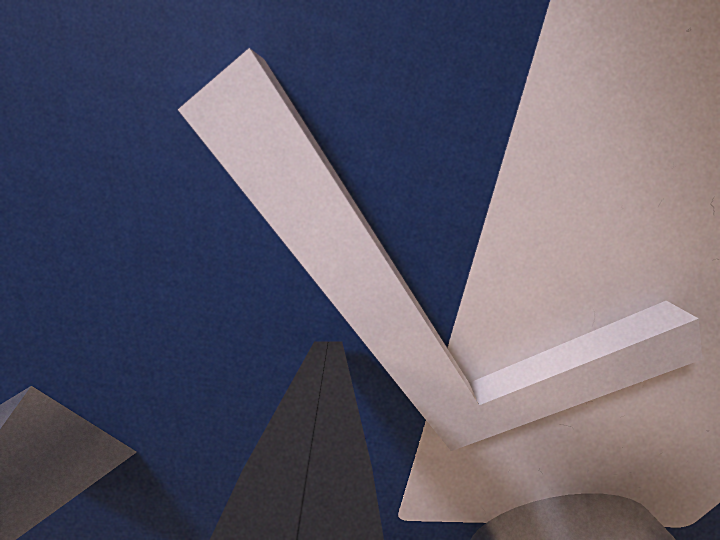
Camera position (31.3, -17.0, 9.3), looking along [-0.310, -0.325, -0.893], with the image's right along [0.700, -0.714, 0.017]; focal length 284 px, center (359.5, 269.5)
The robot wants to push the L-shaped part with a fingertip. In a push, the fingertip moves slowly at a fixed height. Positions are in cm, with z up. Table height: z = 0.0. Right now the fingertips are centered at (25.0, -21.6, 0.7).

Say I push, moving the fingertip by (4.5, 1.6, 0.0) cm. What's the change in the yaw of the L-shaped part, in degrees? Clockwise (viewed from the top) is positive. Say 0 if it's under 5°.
19

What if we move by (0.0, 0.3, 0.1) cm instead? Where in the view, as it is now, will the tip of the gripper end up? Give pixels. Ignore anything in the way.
(323, 345)

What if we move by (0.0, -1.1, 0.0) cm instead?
(349, 362)

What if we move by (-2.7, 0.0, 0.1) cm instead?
(286, 384)
